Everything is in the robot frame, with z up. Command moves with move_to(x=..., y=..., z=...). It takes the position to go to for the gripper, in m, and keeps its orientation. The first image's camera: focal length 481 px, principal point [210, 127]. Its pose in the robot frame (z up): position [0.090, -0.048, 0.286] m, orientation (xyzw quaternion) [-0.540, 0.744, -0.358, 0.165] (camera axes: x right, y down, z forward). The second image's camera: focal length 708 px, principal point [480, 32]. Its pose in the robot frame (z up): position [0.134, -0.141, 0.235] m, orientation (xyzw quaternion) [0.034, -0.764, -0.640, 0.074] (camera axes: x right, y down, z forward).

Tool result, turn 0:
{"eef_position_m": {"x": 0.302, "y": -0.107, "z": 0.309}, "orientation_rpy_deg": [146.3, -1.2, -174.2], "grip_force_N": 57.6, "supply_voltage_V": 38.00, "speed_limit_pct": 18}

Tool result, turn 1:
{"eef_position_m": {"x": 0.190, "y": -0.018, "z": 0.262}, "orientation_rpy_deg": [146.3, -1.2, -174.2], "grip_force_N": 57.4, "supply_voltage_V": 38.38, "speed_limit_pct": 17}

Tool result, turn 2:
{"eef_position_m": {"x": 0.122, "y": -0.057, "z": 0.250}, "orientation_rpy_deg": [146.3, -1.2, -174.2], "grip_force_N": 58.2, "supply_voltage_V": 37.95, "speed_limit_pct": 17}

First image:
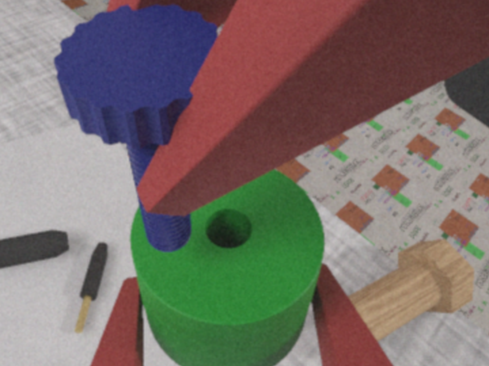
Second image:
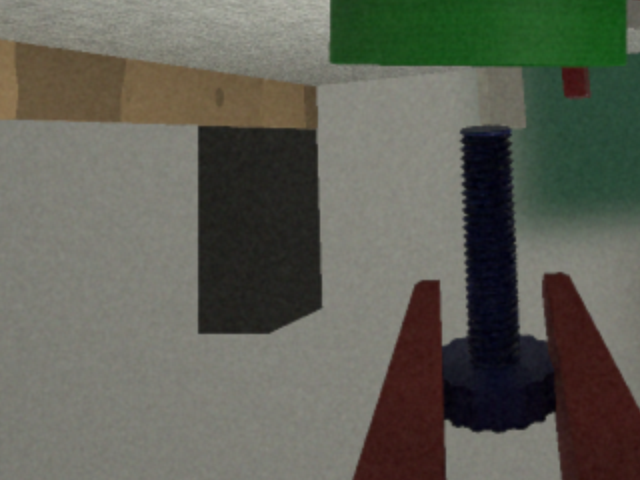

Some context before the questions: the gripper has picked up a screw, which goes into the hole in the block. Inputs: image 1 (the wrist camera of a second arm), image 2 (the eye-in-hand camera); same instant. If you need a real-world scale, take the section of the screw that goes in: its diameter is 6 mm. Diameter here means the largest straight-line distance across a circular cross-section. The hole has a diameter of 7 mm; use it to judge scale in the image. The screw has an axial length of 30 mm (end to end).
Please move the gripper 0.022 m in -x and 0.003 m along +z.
move_to(x=0.100, y=-0.057, z=0.253)
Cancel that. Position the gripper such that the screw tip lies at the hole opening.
move_to(x=0.124, y=-0.067, z=0.244)
